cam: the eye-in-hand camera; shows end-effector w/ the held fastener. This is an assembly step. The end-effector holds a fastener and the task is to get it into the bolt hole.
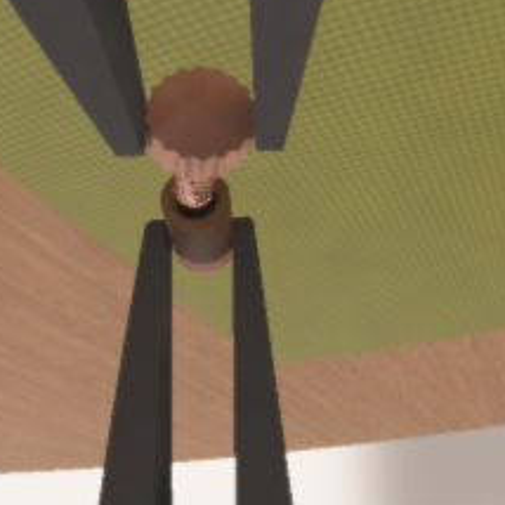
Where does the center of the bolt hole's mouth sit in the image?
[195, 197]
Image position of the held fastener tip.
[193, 190]
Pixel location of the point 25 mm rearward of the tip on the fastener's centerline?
[199, 124]
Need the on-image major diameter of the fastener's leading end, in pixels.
38 px
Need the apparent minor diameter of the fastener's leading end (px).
33 px
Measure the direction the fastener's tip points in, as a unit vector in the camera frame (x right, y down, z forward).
[-0.13, 0.34, 0.93]
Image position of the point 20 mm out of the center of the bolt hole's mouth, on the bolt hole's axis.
[184, 146]
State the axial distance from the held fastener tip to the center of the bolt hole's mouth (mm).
3 mm
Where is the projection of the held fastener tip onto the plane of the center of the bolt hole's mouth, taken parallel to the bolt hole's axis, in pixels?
[194, 197]
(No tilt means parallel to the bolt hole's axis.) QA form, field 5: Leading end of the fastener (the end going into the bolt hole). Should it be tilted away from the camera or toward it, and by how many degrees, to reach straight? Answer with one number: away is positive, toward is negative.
-2.8°
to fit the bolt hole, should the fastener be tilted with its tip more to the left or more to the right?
right
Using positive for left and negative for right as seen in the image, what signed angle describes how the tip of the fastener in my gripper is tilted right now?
7.6°
